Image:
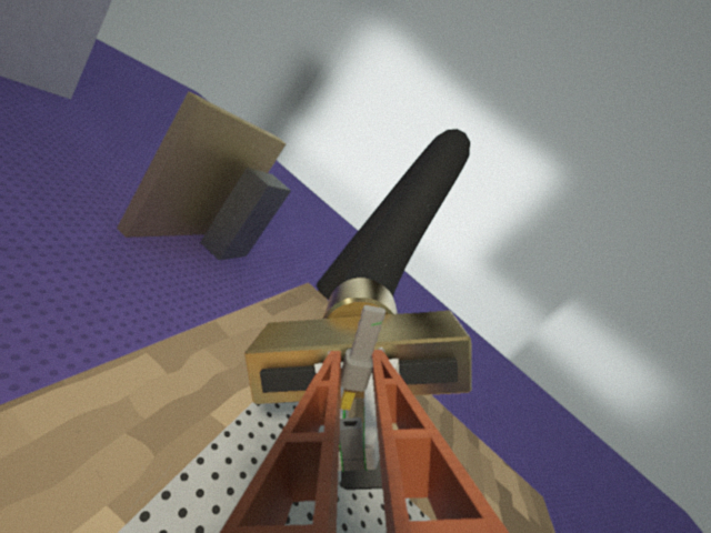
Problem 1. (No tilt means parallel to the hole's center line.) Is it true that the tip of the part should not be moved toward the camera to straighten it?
No

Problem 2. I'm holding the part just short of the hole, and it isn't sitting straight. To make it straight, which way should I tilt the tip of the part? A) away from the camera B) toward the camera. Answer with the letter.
B

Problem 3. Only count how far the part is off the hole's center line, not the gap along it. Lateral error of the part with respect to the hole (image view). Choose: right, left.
Left

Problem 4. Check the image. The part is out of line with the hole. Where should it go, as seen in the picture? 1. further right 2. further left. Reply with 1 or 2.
1

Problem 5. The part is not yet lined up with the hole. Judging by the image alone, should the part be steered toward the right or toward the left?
Toward the right

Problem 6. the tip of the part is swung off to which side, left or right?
left

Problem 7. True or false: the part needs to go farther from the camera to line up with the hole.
True

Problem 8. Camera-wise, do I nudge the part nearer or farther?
farther
